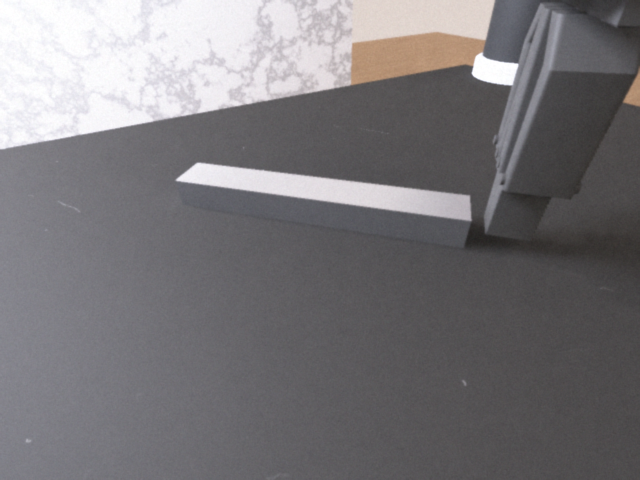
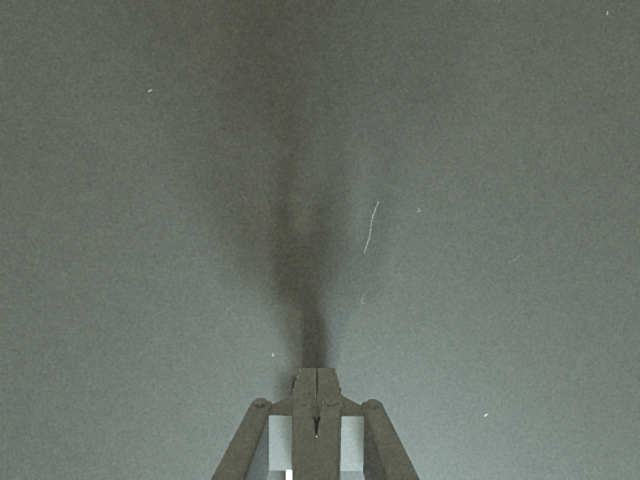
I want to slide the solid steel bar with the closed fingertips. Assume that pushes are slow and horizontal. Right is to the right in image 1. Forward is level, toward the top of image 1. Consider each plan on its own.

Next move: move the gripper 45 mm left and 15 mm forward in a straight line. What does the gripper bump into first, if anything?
The solid steel bar

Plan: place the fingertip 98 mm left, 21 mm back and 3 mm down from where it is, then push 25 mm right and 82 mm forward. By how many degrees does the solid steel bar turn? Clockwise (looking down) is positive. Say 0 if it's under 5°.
-29

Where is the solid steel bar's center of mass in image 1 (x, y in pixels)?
[315, 200]
